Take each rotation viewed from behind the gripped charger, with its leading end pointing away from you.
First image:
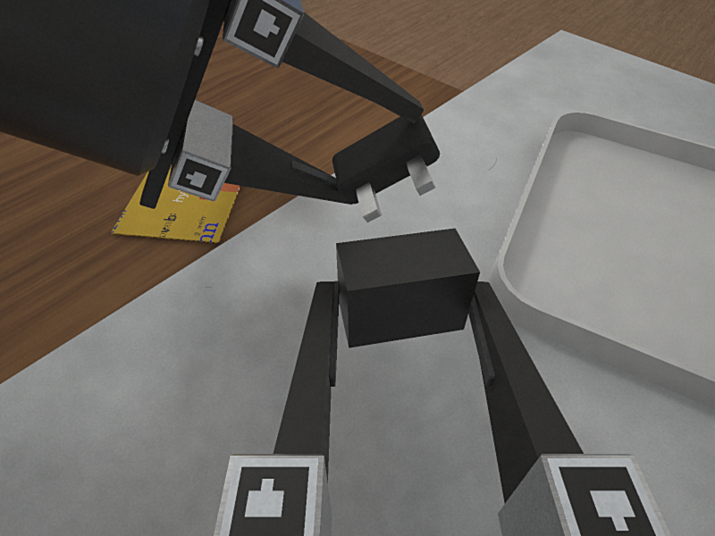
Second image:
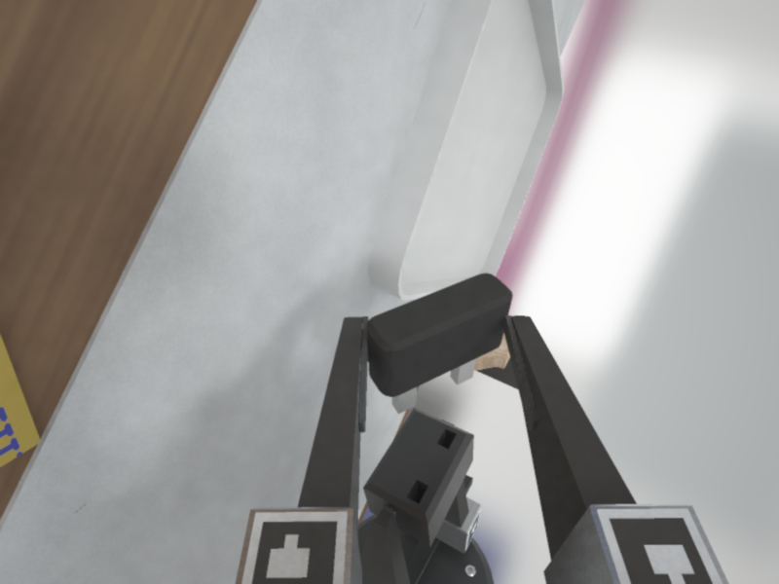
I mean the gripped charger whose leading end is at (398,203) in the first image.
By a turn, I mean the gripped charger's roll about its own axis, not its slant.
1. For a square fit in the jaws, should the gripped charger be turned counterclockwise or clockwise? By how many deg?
Clockwise, 29°
